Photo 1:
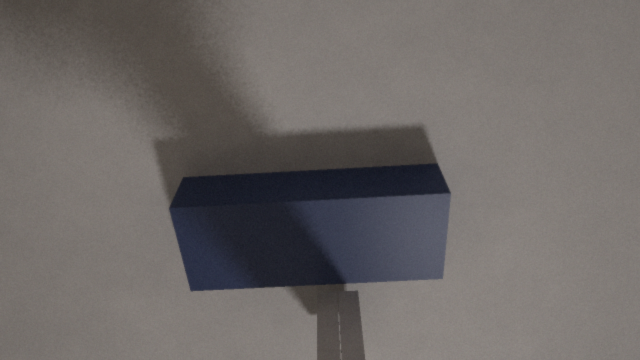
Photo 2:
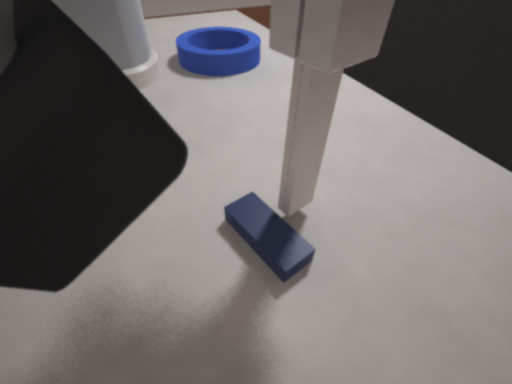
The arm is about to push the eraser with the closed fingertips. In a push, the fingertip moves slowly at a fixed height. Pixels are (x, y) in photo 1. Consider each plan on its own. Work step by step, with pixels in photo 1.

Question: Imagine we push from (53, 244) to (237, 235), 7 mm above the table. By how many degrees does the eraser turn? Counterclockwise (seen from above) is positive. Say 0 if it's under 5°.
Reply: Center of mass: (312, 227)
The line of the push goes through the center of mass.
That leaves almost no lever to turn it.
Answer: 0

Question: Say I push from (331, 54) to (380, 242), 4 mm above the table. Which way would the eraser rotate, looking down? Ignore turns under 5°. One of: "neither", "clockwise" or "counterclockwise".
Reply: Center of mass: (312, 227)
Looking along the push, its line passes 13 mm left of the center of mass.
Pushing on the left turns it clockwise.
Answer: clockwise

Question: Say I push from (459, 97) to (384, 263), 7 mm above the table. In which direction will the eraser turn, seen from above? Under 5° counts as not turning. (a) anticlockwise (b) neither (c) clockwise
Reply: Center of mass: (312, 227)
Looking along the push, its line passes 17 mm left of the center of mass.
Pushing on the left turns it clockwise.
Answer: c

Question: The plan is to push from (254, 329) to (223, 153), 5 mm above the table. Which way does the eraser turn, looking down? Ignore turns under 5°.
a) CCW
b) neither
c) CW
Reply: Center of mass: (312, 227)
Looking along the push, its line passes 16 mm left of the center of mass.
Pushing on the left turns it clockwise.
Answer: c
